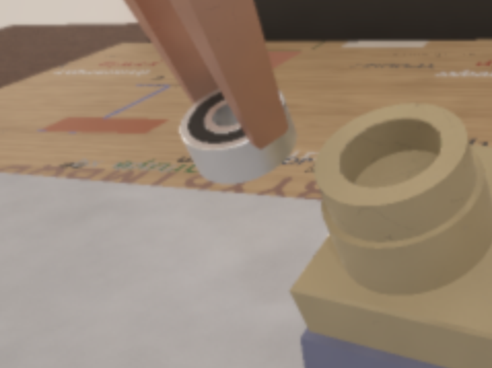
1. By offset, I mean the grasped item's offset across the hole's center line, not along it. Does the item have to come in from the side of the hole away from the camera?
Yes

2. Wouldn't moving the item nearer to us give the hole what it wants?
Yes

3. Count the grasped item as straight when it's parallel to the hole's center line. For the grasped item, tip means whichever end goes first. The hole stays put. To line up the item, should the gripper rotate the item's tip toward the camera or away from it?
Rotate the tip 4° toward the camera.

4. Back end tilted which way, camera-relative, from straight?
Toward the camera.

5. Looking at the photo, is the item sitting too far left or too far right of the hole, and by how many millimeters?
Too far left, 33 mm

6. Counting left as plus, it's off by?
33 mm
